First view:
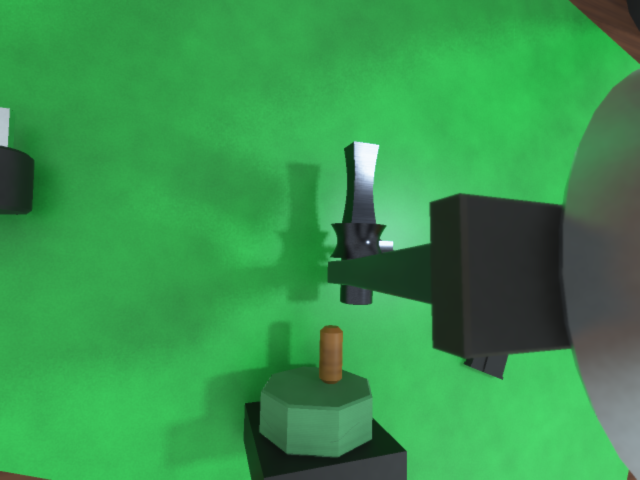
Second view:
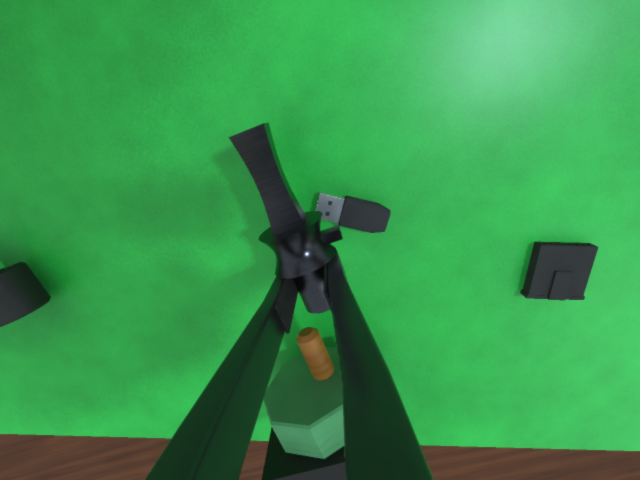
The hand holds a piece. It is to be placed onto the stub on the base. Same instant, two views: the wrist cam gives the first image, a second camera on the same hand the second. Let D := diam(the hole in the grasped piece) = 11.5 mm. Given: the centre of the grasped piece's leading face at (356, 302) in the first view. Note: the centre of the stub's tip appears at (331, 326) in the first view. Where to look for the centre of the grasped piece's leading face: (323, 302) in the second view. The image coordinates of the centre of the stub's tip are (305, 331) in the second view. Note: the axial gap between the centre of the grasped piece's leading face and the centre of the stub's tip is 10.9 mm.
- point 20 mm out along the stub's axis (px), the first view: (332, 283)
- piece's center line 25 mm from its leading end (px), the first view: (357, 250)
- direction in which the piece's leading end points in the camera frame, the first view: [-0.04, 1.00, -0.03]
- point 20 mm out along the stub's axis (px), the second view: (288, 293)
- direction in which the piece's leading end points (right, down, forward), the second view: [0.35, 0.88, 0.33]
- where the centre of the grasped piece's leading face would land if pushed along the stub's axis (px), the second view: (331, 323)
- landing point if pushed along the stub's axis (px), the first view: (355, 325)

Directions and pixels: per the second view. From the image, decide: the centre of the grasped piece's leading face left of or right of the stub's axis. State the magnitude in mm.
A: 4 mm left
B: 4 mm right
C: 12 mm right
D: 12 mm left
C

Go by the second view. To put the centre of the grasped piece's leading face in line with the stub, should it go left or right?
left

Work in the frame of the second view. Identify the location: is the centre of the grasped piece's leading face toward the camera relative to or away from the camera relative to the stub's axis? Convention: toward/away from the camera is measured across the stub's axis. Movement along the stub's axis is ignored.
toward

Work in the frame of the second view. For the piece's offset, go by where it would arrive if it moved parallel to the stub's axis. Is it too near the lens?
Yes

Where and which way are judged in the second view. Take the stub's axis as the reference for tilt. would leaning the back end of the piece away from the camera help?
yes

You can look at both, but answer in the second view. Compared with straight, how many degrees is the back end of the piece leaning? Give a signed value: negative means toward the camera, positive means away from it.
-2°
